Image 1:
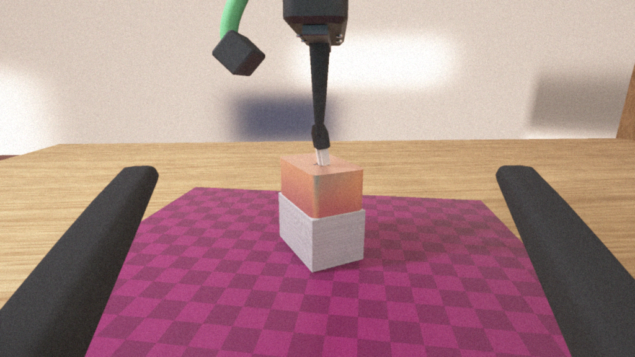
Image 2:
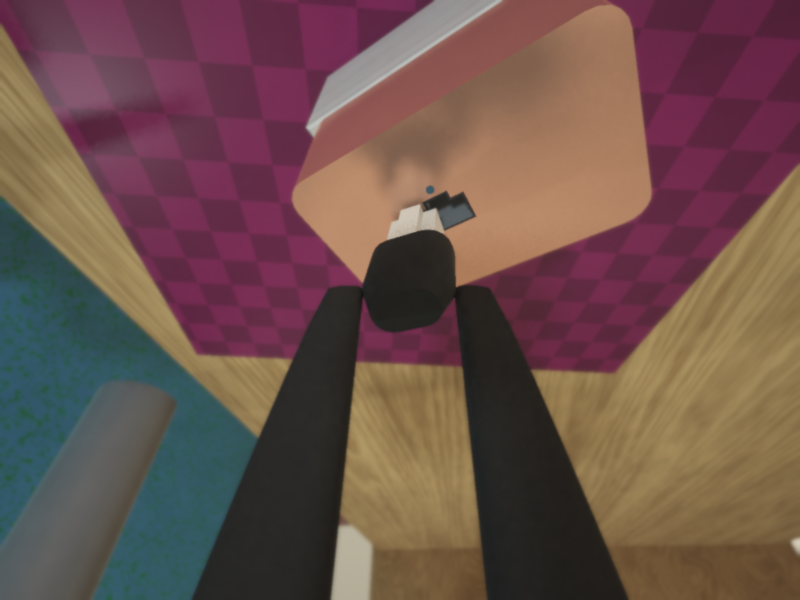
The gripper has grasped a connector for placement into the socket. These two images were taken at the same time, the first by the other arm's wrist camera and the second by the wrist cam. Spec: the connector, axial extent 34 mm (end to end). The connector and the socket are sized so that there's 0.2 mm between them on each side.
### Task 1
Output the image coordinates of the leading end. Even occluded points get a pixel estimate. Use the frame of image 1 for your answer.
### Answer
[324, 163]
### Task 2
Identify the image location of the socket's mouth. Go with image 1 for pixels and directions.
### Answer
[323, 163]
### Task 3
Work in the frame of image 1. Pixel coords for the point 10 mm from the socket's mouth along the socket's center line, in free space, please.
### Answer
[323, 152]
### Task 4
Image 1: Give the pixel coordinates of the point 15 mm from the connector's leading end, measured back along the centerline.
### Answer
[322, 146]
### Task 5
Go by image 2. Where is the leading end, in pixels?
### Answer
[418, 226]
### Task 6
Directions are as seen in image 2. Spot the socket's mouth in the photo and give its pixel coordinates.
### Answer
[445, 215]
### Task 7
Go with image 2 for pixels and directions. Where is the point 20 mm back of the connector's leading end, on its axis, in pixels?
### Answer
[411, 270]
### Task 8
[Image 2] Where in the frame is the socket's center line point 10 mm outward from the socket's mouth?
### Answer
[448, 240]
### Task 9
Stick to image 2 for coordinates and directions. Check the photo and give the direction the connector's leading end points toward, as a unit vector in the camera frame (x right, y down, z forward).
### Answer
[0.11, -0.61, 0.78]
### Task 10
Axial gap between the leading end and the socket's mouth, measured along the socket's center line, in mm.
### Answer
2.0 mm
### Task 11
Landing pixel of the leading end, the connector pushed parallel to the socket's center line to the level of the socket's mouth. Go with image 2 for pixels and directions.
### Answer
[418, 221]
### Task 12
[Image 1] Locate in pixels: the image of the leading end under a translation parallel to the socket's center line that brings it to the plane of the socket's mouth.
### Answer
[324, 165]
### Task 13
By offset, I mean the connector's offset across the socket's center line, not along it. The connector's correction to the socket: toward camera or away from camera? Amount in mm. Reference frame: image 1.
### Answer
Away from camera, 6.9 mm.
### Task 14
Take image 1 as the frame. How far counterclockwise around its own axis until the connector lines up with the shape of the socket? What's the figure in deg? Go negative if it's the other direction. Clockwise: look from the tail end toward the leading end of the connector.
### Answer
+9
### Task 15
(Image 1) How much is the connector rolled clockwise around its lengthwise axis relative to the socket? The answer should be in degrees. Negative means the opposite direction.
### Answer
+9
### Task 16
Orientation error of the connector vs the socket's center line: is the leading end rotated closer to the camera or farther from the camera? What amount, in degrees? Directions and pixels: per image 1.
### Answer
5 deg farther
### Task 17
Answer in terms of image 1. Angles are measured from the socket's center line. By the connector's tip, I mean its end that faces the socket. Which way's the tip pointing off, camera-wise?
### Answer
Away from the camera.
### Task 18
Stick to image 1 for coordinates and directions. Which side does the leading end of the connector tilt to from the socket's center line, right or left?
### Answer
right
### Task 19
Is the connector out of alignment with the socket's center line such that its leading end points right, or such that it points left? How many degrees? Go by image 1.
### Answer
10 deg right
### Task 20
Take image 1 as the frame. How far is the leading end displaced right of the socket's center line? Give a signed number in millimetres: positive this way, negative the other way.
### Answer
+1.5
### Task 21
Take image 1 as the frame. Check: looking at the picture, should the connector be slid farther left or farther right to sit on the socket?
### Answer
Farther left
